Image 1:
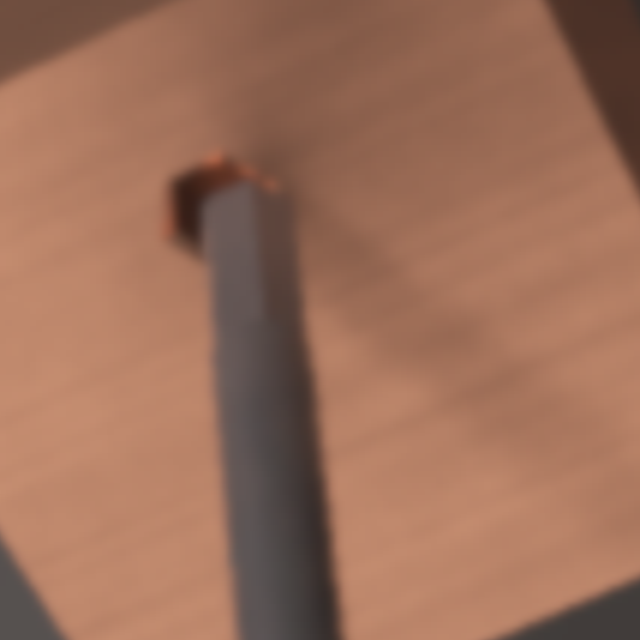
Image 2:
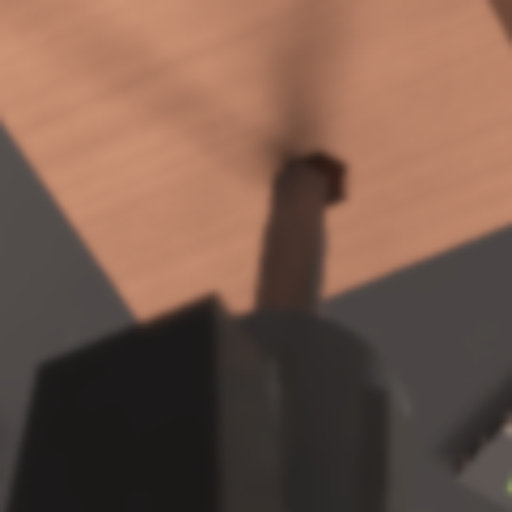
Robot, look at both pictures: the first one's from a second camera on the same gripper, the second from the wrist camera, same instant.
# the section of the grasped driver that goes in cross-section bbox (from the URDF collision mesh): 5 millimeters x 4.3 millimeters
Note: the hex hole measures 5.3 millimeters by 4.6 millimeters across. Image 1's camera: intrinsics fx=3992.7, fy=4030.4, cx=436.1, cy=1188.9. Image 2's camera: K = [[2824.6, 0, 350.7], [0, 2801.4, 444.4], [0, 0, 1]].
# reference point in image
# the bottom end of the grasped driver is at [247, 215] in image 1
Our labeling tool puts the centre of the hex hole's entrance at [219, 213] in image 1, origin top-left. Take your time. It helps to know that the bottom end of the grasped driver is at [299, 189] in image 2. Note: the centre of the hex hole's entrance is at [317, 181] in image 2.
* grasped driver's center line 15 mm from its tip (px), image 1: [269, 432]
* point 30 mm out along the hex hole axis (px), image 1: [218, 535]
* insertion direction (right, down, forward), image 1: [-0.04, -0.65, 0.76]
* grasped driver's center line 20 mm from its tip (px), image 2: [289, 288]
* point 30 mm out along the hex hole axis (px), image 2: [330, 426]
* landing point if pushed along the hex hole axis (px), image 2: [299, 184]
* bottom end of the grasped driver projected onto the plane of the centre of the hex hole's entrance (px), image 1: [247, 208]

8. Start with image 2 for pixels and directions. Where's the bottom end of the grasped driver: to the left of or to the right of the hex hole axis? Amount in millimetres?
1.4 mm left

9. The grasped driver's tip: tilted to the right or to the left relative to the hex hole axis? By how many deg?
3° right

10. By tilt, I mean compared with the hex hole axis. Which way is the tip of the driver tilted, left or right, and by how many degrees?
Right, 3 degrees

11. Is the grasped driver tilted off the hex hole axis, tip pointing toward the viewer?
no

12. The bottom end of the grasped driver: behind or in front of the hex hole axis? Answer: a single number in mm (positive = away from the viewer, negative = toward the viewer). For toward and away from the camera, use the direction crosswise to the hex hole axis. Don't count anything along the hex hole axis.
+0.2

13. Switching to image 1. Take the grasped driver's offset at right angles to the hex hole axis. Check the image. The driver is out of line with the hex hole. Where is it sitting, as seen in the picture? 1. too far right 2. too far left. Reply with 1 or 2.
1

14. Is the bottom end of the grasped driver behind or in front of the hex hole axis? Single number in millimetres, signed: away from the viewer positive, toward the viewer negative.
-0.3
